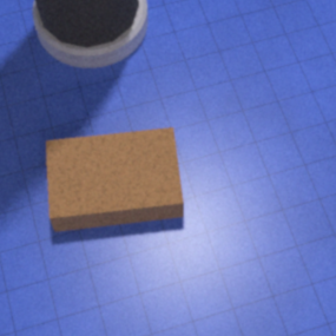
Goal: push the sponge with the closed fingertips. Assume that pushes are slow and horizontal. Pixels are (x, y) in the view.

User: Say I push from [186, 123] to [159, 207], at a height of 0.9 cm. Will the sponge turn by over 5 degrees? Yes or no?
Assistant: Yes
